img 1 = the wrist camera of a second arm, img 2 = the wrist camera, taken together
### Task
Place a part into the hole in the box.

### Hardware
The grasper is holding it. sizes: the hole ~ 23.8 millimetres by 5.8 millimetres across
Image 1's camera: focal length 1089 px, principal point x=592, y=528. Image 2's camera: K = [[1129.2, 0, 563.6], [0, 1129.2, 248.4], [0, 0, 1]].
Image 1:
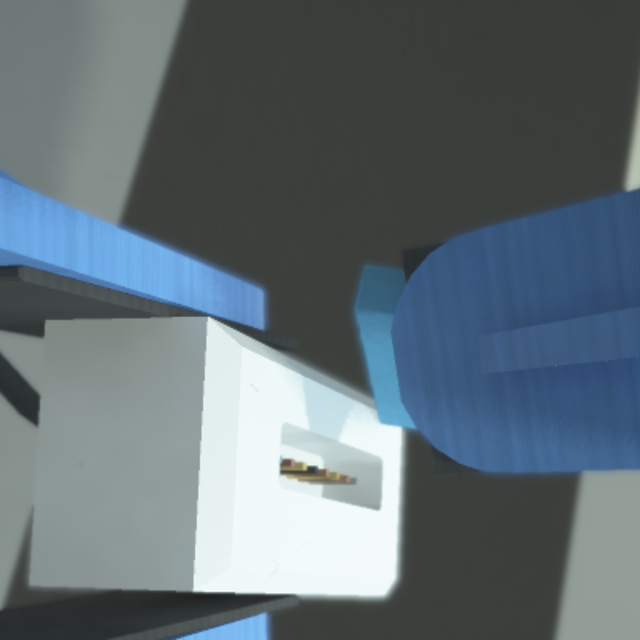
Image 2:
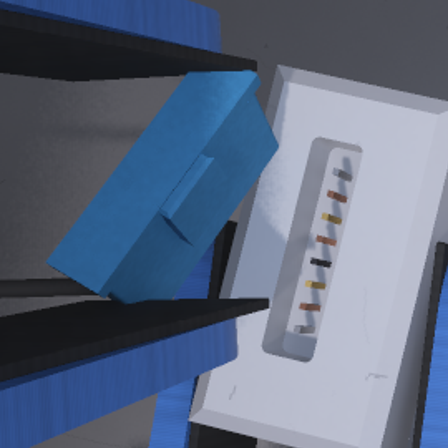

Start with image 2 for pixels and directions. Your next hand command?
Tilt the part's tail end 13° down in the image and 6° away from the camera, pivoting on its leading end. Twist it 17° counterclockwise, as seen from its tail end. Shift the part 11.5 mm toward the camera. Then slide it straight in.

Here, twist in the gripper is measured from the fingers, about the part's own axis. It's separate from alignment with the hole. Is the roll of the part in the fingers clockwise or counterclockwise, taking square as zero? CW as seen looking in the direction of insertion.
clockwise
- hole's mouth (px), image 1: x=336, y=471
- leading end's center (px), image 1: x=372, y=351
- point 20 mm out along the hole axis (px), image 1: x=541, y=472
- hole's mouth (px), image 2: x=312, y=248
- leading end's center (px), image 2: x=199, y=222
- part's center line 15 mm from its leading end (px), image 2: x=160, y=173
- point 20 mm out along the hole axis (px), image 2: x=244, y=230
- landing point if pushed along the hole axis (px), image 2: x=210, y=224
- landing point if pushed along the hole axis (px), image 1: x=342, y=351
